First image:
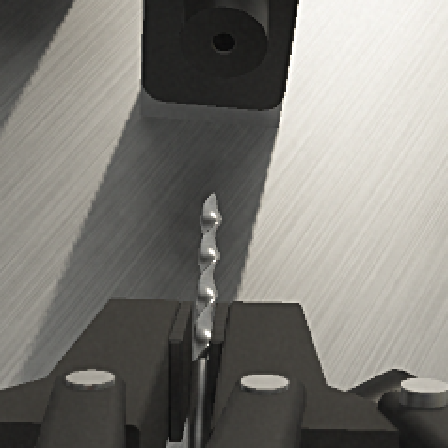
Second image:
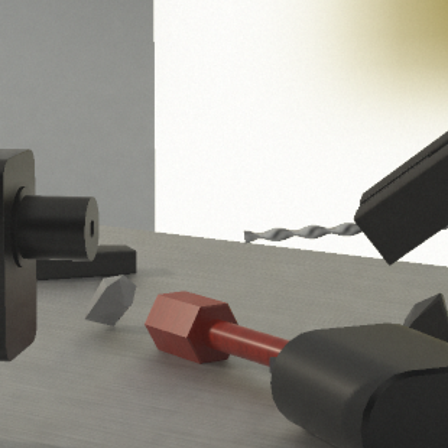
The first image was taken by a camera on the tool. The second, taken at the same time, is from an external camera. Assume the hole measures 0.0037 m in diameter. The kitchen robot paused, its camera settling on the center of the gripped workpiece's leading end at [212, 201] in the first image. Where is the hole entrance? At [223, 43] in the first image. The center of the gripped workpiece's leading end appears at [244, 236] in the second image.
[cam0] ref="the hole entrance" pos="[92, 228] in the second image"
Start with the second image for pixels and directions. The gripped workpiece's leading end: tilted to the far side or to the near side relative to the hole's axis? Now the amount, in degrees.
1° to the far side

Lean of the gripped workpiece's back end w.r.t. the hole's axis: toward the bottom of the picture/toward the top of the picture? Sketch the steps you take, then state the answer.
Leading end at [244, 236]
20 mm back along its center line: [334, 230]
If it were straight, that would be at [334, 239]
The difference has a component of 9.0 px toward the top of the picture
At about 4.52 px/mm, that's 9.0 / 4.52 = 2.0 mm
Its back end leans asin(2.0 / 20) = 6° that way, so its leading end points toward the bottom of the picture
So: up

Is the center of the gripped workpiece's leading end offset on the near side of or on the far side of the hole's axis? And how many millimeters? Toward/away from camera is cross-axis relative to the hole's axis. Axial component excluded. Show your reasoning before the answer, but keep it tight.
The second image: leading end at [244, 236], hole at [92, 228]
The first image: leading end at [212, 201], hole at [223, 43]
Let g be the gap along the axis, d the offset away from the second image's camera, and s the offset downward in the second image
s ≈ 0.9 mm
In the second image it looks 34.2 mm out along the axis: 0.97 g + 0.23 d = 34.2
In the first image it looks -0.2 mm across the axis (right is positive): 0.98 d - 0.19 s = -0.2
Solving: g = 35.3 mm, d = 0.0 mm
So: 0.0 mm

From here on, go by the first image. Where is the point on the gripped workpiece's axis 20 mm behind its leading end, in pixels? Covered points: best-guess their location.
[206, 296]

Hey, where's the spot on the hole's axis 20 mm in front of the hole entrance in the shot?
[218, 126]

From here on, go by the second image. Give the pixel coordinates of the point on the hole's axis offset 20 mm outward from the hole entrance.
[178, 231]

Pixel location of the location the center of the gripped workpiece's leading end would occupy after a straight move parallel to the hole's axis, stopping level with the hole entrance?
[91, 232]

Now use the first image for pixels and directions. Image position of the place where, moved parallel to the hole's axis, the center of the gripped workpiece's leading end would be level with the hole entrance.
[222, 47]
